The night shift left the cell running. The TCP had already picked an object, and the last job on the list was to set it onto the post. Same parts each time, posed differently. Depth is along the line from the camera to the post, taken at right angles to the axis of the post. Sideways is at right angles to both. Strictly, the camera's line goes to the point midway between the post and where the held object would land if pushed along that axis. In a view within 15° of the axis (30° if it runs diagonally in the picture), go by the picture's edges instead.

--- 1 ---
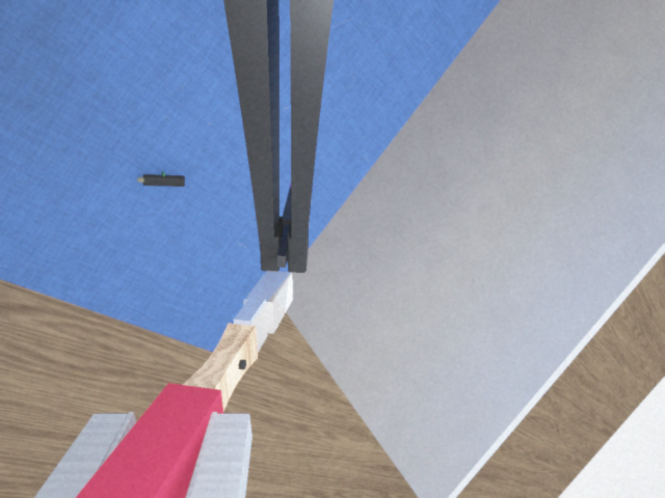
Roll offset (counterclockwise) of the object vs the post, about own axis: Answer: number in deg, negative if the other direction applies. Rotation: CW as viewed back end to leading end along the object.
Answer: 3

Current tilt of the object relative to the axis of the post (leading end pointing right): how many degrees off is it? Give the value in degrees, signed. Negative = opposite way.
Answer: 11

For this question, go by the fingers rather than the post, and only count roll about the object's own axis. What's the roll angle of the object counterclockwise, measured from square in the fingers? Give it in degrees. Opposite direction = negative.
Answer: -1
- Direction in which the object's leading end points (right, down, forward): [0.17, -0.35, 0.92]

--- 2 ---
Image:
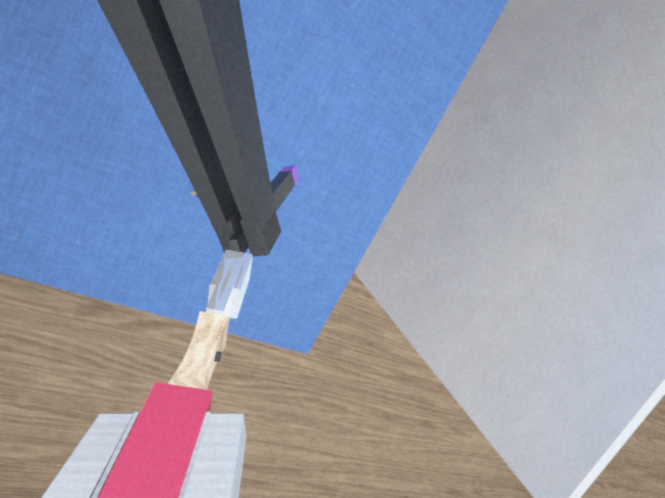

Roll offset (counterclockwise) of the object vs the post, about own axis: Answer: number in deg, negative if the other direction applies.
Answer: -22

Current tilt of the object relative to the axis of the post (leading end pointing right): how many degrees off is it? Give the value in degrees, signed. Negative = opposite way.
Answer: -7

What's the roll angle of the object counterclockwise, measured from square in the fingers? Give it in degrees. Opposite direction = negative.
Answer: -12
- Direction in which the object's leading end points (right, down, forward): [0.00, -0.46, 0.89]

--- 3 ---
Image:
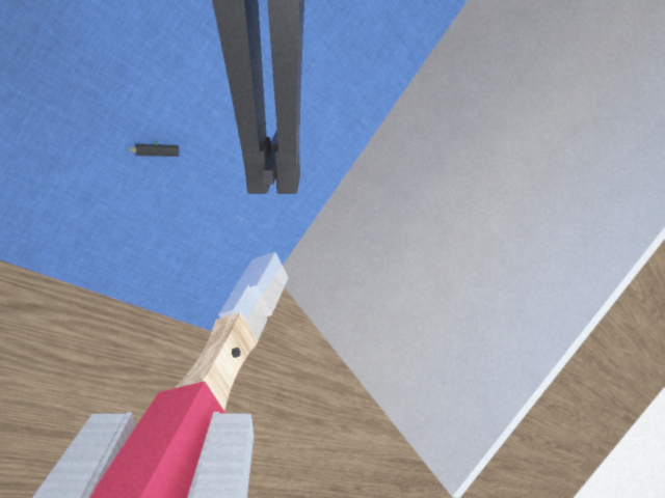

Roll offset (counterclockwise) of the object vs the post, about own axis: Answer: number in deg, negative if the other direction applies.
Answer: 23

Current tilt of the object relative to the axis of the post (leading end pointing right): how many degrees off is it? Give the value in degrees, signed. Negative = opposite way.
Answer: 8

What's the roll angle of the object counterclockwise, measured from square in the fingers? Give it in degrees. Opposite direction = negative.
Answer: 22
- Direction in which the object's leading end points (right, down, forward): [0.13, -0.44, 0.89]

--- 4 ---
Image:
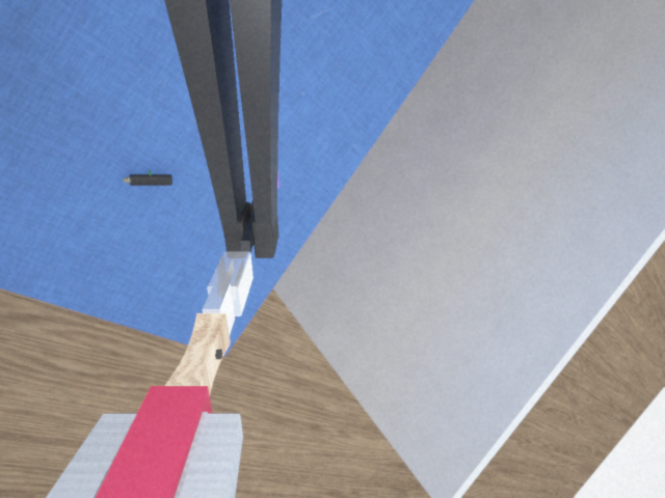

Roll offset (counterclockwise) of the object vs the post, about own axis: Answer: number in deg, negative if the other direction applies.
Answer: 0

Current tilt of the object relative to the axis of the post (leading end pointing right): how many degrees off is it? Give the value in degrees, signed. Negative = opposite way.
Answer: 0

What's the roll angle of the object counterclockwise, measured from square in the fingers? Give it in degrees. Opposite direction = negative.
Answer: 0
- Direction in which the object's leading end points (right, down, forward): [0.00, -0.46, 0.89]
